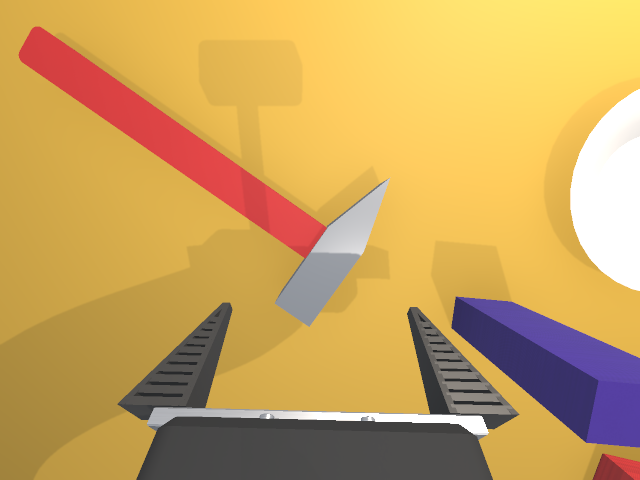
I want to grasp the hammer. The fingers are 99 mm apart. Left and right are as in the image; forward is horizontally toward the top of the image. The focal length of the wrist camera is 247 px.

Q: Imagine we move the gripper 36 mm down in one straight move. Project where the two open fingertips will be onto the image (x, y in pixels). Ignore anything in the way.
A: [250, 287] and [390, 291]

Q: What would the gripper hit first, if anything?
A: Nothing

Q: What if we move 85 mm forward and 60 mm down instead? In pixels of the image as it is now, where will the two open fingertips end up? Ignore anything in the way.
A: [256, 171] and [384, 173]

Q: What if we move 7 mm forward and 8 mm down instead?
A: [236, 290] and [403, 294]

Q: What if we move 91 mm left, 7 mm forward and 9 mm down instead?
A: [83, 288] and [249, 292]

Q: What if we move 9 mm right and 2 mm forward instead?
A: [246, 303] and [424, 307]

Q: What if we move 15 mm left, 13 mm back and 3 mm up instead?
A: [203, 330] and [381, 334]

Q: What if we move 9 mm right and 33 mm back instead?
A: [249, 362] and [422, 366]

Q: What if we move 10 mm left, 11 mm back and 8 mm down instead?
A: [220, 318] and [386, 322]

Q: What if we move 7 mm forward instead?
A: [231, 294] and [408, 298]
